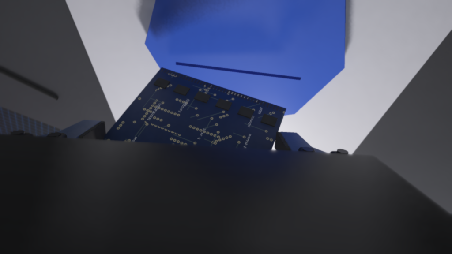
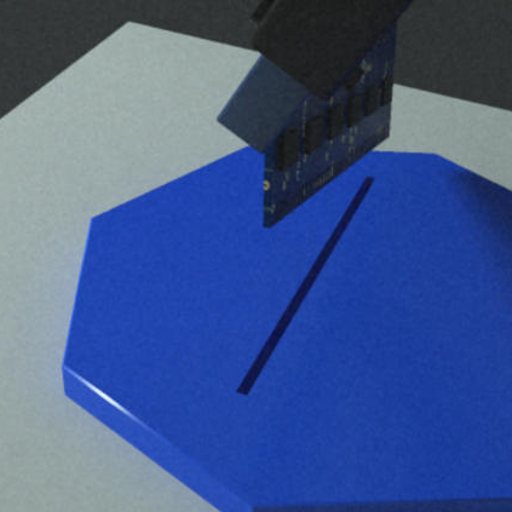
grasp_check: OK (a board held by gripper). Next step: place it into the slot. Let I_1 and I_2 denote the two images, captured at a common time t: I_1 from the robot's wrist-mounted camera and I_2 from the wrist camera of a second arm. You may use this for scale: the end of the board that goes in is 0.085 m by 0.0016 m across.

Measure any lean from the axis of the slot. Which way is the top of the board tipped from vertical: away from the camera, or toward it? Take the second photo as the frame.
away
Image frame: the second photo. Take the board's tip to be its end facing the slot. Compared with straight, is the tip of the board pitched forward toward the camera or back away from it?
The tip is pitched forward toward the camera.
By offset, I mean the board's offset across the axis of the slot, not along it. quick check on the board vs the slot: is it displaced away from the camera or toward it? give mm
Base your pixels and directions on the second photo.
away from the camera, 9 mm
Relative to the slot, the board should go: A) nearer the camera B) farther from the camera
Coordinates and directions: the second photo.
A
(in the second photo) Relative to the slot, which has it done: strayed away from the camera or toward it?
away
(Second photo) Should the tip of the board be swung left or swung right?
It should be swung left.
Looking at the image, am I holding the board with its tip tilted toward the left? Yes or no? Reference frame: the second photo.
No
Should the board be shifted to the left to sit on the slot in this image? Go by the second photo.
Yes
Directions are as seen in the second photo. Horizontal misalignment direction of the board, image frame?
right
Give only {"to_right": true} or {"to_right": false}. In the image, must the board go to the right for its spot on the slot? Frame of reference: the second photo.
{"to_right": false}
